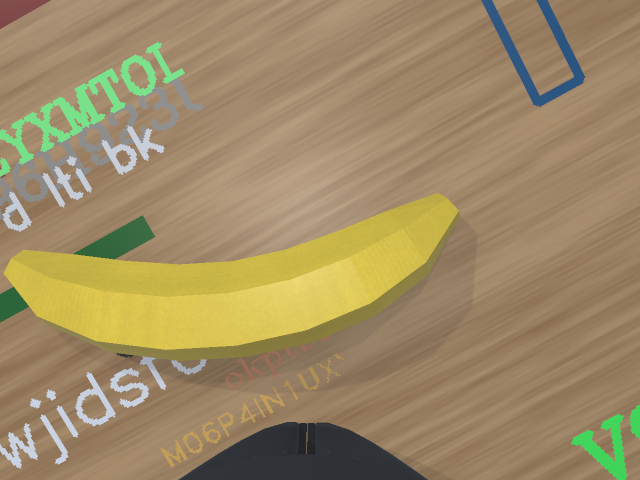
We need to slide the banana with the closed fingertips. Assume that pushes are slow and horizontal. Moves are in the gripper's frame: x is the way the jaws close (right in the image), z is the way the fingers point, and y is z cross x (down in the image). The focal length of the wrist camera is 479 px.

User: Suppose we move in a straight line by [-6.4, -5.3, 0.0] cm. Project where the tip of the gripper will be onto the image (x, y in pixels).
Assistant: [75, 240]

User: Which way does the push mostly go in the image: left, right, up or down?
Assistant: left

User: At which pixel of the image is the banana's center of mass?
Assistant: [237, 292]

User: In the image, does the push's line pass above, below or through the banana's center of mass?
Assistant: Below it

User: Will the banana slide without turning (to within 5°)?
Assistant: No

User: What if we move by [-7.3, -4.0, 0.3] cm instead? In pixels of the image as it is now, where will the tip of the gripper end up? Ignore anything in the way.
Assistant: [48, 283]

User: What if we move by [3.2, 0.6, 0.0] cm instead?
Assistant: [419, 454]

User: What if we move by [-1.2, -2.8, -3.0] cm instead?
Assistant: [253, 367]

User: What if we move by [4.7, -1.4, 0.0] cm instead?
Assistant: [473, 385]
